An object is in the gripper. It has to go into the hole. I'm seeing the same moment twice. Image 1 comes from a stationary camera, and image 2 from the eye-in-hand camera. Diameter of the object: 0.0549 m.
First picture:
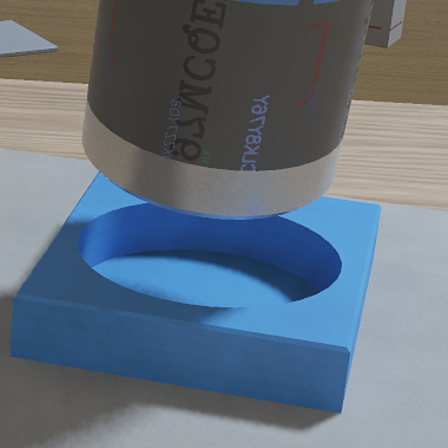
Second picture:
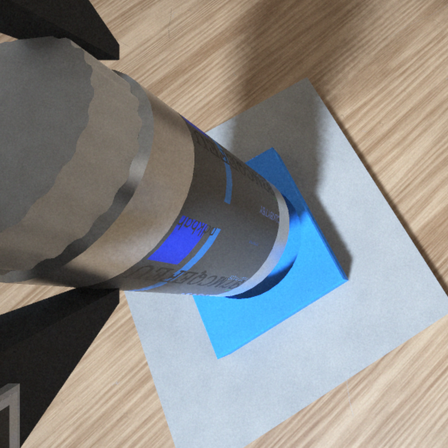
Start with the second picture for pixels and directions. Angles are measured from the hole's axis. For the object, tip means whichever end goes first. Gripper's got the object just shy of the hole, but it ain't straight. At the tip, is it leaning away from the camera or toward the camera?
Toward

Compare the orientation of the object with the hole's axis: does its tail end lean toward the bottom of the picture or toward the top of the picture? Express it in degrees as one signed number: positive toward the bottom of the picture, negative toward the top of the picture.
-0.9

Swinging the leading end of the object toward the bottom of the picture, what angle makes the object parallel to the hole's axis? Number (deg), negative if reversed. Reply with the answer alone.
-0.9

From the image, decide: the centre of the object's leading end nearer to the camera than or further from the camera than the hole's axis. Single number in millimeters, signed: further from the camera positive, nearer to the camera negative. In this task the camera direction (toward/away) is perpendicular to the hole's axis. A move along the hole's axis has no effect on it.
-3.1

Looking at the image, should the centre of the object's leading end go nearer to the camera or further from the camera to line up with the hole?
further
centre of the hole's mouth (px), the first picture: (208,250)
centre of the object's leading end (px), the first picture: (206,159)
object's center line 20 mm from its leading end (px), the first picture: (221,76)
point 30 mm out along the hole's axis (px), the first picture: (222,121)
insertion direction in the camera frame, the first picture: [-0.04, 0.91, 0.42]
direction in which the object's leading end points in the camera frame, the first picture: [-0.09, 0.84, 0.53]
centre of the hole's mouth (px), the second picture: (244,238)
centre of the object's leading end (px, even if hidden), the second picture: (234,232)
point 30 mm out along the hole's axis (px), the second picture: (216,228)
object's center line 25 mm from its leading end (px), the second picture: (199,219)
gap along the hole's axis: 20.2 mm
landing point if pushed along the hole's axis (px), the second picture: (251,238)
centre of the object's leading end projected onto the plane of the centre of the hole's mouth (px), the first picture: (197,245)
